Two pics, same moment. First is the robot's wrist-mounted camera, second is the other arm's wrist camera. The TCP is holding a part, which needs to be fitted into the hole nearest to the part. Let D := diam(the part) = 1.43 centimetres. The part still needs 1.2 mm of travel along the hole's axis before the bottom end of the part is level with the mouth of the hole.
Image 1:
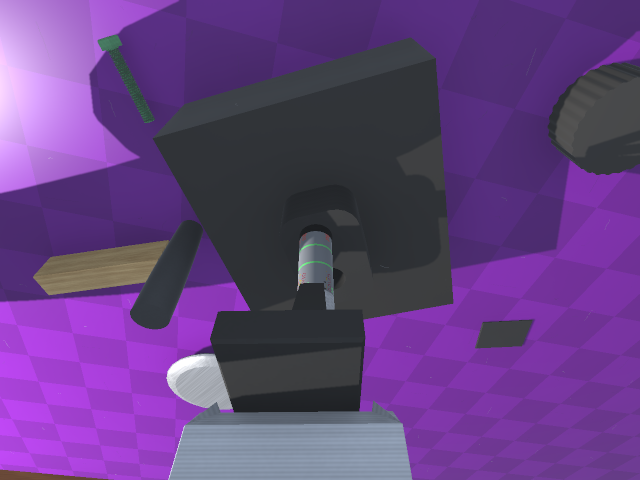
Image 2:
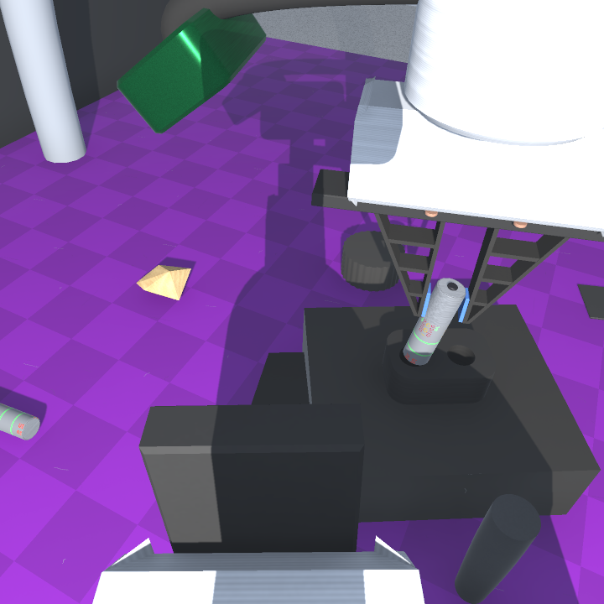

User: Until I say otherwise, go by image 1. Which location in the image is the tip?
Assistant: (315, 241)

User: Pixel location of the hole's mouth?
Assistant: (315, 237)

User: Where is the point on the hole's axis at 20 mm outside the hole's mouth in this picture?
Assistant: (315, 267)

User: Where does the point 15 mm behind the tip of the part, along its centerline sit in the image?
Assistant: (315, 268)

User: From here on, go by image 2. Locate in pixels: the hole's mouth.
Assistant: (413, 356)

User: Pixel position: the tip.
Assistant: (415, 355)

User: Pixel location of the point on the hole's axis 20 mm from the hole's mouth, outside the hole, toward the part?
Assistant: (419, 329)

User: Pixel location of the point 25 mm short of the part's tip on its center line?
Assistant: (432, 323)

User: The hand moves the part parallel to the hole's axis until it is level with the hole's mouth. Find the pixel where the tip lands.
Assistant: (415, 356)

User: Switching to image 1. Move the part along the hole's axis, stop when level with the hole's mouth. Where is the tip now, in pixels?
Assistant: (315, 240)

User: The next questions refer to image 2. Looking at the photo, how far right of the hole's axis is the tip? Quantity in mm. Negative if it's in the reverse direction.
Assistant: 1.2

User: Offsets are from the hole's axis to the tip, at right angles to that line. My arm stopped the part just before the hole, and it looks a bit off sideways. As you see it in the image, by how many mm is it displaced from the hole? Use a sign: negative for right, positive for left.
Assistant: -1.2 mm

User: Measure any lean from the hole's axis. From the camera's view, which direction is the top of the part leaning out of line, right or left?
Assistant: Right

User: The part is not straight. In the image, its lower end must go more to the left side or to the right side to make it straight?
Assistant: right

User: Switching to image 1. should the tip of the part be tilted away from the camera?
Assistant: yes
